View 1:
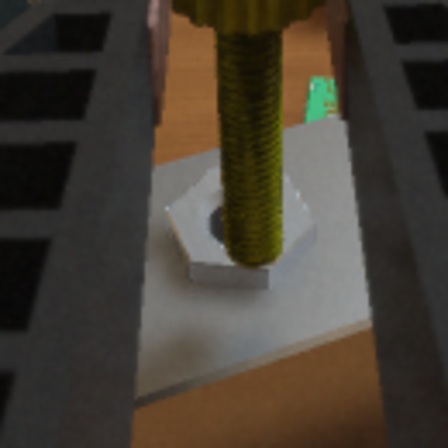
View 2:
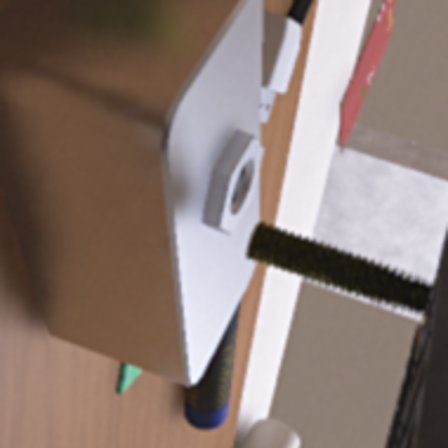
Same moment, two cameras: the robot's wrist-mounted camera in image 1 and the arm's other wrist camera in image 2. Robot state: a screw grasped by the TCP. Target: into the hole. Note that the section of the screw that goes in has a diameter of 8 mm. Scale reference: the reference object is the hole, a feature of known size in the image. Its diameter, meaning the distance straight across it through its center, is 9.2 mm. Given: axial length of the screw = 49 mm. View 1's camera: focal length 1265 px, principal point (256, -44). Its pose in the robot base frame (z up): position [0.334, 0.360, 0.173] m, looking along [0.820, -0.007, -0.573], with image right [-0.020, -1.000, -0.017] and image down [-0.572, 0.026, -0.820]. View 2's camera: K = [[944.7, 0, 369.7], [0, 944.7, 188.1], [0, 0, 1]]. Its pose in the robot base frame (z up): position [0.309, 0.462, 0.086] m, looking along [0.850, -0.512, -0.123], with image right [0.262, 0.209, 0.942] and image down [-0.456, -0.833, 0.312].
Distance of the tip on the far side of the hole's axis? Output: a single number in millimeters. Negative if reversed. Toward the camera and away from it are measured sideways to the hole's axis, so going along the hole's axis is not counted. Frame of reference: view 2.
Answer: -9
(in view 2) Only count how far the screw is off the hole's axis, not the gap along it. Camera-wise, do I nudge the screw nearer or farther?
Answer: farther
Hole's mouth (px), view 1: (239, 215)
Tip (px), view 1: (253, 247)
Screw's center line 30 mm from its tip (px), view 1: (249, 72)
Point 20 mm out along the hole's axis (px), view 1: (236, 111)
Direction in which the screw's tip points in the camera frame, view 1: [0.02, 0.82, 0.57]
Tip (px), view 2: (253, 239)
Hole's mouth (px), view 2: (242, 186)
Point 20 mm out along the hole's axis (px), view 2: (337, 218)
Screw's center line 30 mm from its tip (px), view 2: (406, 292)
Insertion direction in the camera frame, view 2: [-0.94, -0.31, 0.12]
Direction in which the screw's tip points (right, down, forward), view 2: [-0.94, -0.31, 0.12]
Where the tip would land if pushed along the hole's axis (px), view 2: (215, 226)
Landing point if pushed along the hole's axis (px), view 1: (254, 286)
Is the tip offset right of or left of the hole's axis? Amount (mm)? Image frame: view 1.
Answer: Right, 2 mm
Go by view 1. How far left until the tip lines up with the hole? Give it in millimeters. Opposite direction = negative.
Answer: 2
